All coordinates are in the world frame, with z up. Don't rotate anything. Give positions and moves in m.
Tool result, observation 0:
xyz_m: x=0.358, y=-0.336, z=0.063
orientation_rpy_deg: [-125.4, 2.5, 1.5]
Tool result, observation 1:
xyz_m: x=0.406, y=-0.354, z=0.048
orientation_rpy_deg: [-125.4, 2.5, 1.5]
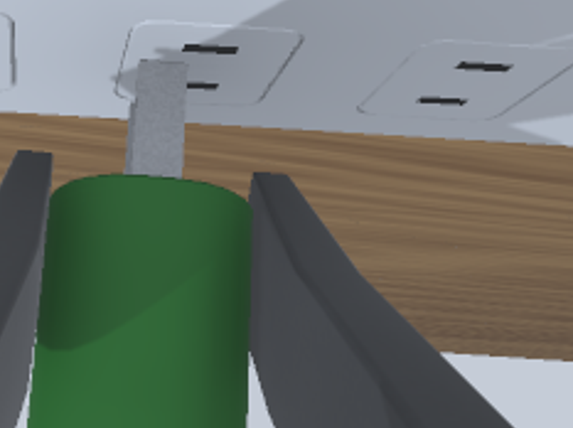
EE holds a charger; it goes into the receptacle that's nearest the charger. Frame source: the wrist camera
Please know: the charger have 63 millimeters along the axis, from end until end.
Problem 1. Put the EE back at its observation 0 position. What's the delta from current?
x=-0.048, y=0.018, z=0.015
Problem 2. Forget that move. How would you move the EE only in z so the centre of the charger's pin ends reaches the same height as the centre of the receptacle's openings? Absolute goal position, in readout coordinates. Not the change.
x=0.406, y=-0.354, z=0.045
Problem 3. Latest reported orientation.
[-125.4, 2.5, 1.5]
